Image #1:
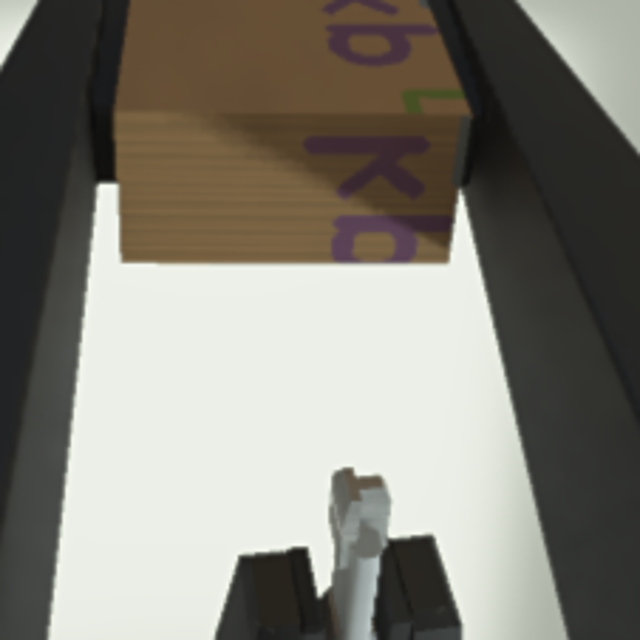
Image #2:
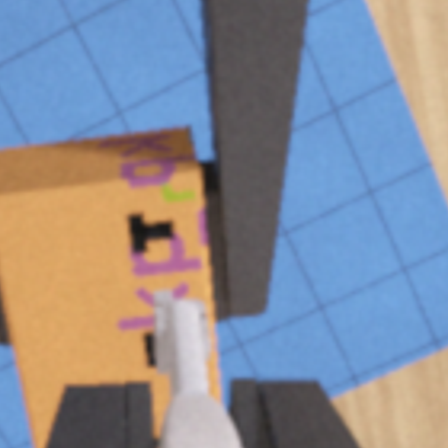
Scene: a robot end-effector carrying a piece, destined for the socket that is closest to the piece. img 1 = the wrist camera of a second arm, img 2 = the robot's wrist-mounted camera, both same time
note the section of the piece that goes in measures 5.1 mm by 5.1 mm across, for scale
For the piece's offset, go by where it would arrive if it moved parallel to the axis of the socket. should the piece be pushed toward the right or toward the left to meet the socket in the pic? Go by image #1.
toward the left

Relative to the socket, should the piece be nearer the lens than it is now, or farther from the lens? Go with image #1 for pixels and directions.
Farther

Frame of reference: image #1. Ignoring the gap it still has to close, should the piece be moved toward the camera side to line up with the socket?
No
